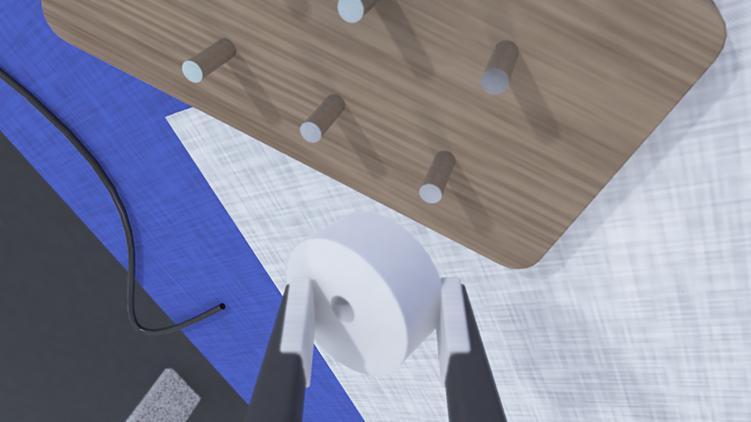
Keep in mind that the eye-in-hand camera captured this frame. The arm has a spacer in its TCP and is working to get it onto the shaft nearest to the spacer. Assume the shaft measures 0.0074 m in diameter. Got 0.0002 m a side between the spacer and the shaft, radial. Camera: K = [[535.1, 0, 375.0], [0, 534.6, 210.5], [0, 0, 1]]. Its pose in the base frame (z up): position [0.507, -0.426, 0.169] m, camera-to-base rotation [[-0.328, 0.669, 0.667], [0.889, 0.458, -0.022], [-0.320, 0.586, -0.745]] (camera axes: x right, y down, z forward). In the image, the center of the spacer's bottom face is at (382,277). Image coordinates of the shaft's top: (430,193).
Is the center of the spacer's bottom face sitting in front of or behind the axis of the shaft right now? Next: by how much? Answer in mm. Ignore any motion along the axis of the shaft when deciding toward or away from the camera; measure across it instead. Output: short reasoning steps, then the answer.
Leading end at (382,277), shaft at (430,193)
Gap along the axis ≈ 39.2 mm
Pushed straight on, it lands at (420,195)
Its miss has a component of 5.5 px away from the viewer
Scale that way ≈ 2.45 px/mm
Offset = 5.5 / 2.45 = 2.2 mm
=> 2.2 mm behind
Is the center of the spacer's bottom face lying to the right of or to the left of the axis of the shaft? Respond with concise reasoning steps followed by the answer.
Leading end at (382,277), shaft at (430,193)
Gap along the axis ≈ 39.2 mm
Pushed straight on, it lands at (420,195)
Its miss has a component of 8.8 px to the left
Scale that way ≈ 3.11 px/mm
Offset = 8.8 / 3.11 = 2.8 mm
=> left
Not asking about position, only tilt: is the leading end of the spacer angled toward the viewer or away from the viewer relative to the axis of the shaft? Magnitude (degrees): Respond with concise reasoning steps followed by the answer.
Leading end at (382,277)
10 mm back along its center line: (359,295)
If it were straight, that would be at (370,303)
The difference has a component of 0.5 px toward the viewer
At about 2.5 px/mm, that's 0.5 / 2.5 = 0.2 mm
Its tail end leans asin(0.2 / 10) = 1° that way, so its leading end points away from the viewer
=> 1° away
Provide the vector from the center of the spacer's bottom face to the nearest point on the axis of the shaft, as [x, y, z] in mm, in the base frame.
[-2.4, 2.7, 0.0]
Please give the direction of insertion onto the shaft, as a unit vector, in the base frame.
[0.00, 0.00, -1.00]
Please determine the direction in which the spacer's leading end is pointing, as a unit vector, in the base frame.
[-0.01, 0.34, -0.94]
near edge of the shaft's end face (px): (434,185)
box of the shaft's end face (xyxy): [419, 184, 441, 203]
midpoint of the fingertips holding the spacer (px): (375,297)
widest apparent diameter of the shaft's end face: 23 px
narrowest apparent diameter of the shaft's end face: 18 px
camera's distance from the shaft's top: 17.2 cm
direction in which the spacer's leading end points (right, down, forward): [0.61, -0.40, 0.69]
